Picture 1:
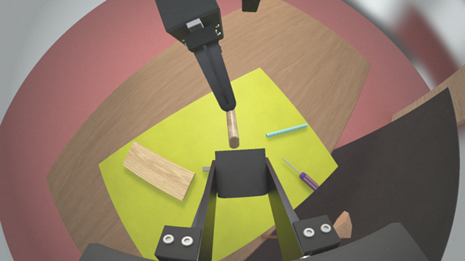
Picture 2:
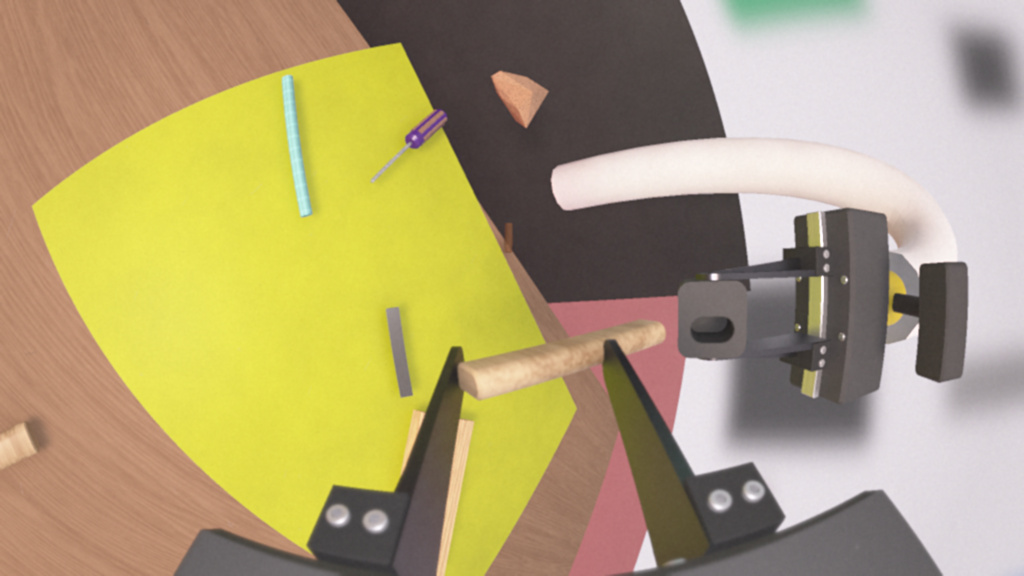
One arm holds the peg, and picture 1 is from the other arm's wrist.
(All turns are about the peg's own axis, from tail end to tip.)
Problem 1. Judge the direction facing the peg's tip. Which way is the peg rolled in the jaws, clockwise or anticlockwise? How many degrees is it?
4° clockwise
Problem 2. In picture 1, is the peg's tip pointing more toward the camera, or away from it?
toward
